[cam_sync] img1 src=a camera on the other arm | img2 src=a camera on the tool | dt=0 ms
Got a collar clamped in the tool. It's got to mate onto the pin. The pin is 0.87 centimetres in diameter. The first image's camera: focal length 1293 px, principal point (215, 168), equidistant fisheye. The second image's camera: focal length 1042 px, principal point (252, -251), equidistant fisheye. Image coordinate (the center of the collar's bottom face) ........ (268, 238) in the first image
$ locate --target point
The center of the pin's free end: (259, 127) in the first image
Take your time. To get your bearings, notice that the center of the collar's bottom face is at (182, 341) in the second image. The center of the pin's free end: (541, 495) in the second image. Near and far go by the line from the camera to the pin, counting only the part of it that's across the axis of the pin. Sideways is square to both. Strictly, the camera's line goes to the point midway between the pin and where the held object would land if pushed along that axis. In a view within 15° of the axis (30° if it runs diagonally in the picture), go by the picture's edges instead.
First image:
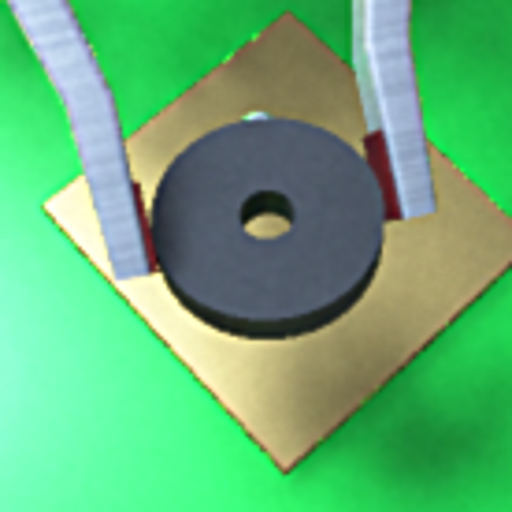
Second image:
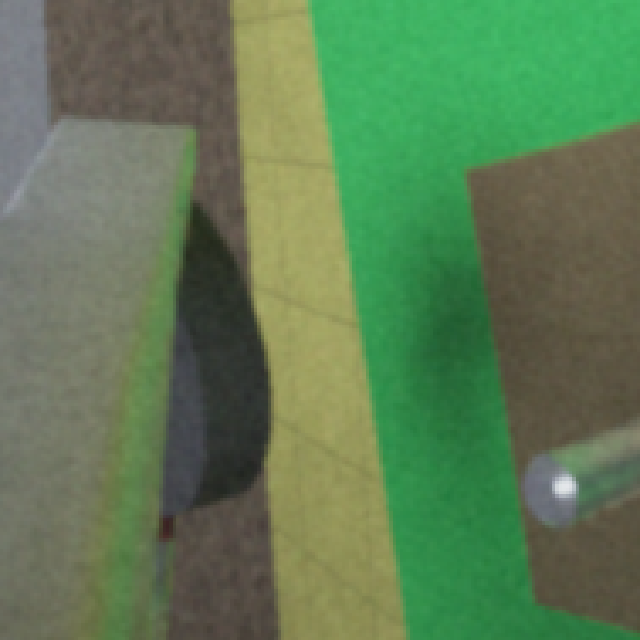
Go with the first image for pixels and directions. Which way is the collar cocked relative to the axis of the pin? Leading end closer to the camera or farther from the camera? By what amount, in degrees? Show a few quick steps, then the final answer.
Leading end at (268, 238)
10 mm back along its center line: (266, 207)
If it were straight, that would be at (268, 215)
The difference has a component of 7.8 px farther from the camera
At about 5.48 px/mm, that's 7.8 / 5.48 = 1.4 mm
Its tail end leans asin(1.4 / 10) = 8° that way, so its leading end points closer to the camera
Answer: closer, 8°

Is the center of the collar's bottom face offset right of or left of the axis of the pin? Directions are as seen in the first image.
right

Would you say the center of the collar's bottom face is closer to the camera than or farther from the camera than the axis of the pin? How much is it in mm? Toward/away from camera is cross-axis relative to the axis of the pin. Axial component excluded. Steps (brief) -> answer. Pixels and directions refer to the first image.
The first image: leading end at (268, 238), pin at (259, 127)
The second image: leading end at (182, 341), pin at (541, 495)
Let g be the gap along the axis, d the offset away from the first image's camera, and s the offset to the right in the first image
s ≈ 1.5 mm
In the first image it looks -19.2 mm out along the axis: 0.46 g + 0.89 d - 0.01 s = -19.2
In the second image it looks 32.8 mm out along the axis: 0.84 g - 0.26 d + 0.48 s = 32.8
Solving: g = 27.2 mm, d = -35.6 mm
Answer: closer, 35.6 mm

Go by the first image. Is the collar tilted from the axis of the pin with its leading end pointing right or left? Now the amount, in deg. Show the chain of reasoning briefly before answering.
Leading end at (268, 238)
10 mm back along its center line: (266, 207)
If it were straight, that would be at (268, 215)
The difference has a component of 2.0 px left
At about 5.94 px/mm, that's 2.0 / 5.94 = 0.3 mm
Its tail end leans asin(0.3 / 10) = 2° that way, so its leading end points right
Answer: right, 2°
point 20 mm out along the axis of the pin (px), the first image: (258, 80)
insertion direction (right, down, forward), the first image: [0.04, 0.43, 0.90]
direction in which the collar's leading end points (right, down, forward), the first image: [0.07, 0.55, 0.83]
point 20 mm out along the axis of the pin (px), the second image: (374, 551)
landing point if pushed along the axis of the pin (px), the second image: (385, 305)
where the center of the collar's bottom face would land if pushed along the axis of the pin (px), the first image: (269, 291)

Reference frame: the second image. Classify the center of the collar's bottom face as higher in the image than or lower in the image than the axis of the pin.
higher

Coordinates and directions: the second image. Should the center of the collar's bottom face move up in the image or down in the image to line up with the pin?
down

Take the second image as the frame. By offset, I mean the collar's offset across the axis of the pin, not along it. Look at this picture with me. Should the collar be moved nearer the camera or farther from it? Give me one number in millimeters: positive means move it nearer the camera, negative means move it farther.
+22.3 mm

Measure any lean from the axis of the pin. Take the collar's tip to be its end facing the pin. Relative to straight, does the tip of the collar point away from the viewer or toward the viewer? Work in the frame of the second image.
away
